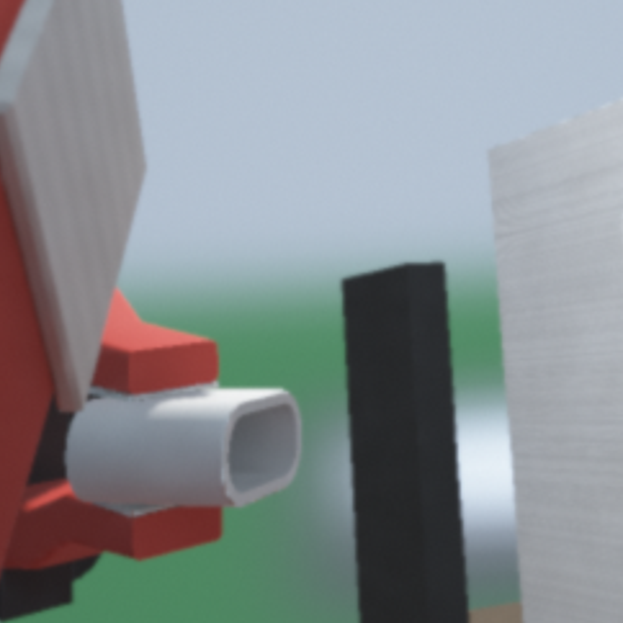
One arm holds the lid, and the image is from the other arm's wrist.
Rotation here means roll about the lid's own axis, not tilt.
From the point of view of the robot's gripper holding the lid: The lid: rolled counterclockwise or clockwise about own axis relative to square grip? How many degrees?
4.3 degrees counterclockwise

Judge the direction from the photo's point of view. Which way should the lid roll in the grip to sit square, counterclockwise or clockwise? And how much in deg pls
4.3 degrees counterclockwise

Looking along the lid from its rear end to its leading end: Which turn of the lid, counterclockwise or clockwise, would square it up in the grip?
clockwise

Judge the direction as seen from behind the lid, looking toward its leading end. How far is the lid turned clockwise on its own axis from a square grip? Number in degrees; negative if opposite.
-4.3
